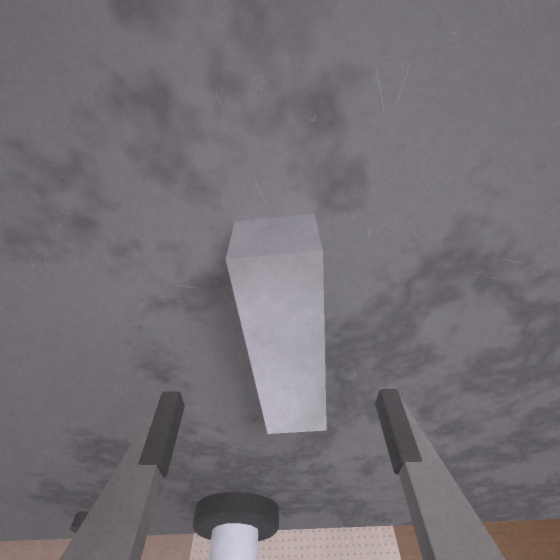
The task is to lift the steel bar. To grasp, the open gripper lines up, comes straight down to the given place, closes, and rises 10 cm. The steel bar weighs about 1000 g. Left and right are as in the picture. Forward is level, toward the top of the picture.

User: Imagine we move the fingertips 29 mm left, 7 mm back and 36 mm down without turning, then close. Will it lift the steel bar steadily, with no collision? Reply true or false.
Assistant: false

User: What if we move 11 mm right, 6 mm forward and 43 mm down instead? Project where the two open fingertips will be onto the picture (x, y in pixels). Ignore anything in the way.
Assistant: (223, 315) and (379, 313)

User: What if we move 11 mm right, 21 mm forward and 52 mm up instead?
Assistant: (161, 548) and (498, 544)
